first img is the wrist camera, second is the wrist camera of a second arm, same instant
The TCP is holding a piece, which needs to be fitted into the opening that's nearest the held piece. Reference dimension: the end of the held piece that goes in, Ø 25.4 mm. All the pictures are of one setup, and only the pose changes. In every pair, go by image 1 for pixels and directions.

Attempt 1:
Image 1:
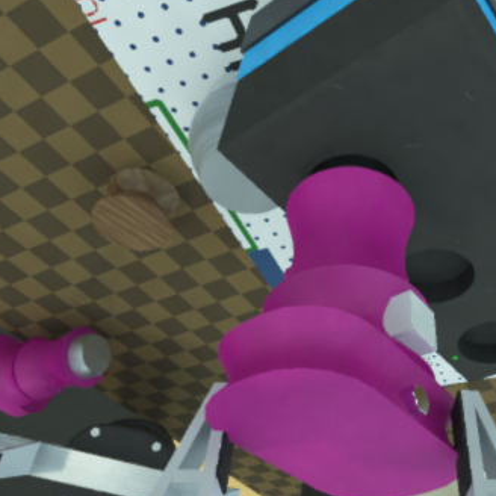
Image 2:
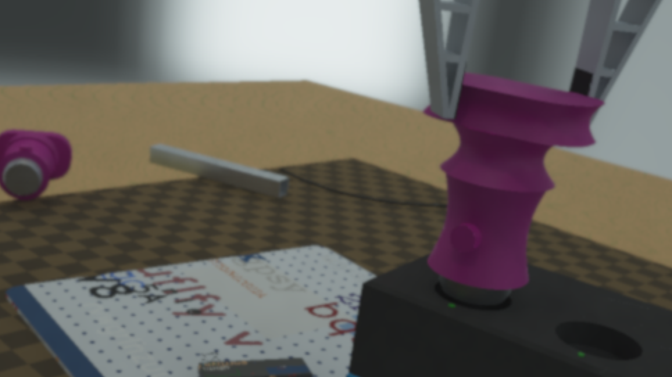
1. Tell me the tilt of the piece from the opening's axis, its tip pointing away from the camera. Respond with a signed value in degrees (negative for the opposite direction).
0

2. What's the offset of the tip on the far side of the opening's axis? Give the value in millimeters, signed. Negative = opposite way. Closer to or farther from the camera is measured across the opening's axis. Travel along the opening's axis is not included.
0

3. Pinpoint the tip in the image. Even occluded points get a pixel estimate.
(350, 195)

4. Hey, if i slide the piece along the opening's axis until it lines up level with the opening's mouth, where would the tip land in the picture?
(350, 193)

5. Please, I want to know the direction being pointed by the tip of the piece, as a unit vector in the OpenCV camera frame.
[0.02, -0.69, 0.73]

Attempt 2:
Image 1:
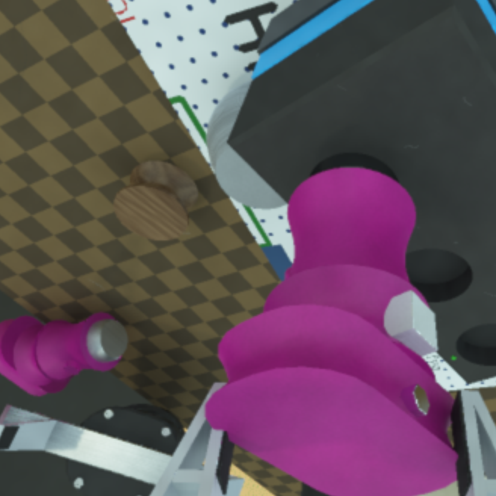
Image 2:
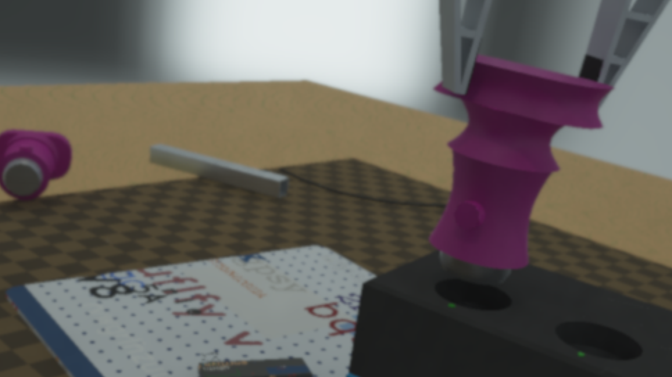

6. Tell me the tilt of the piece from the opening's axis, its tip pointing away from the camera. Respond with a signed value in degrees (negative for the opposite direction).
0

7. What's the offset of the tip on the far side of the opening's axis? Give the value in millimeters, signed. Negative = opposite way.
-3

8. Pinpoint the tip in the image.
(352, 196)

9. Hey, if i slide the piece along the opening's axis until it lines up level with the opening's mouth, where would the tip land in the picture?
(354, 181)

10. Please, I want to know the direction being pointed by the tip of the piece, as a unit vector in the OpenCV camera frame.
[0.03, -0.68, 0.73]
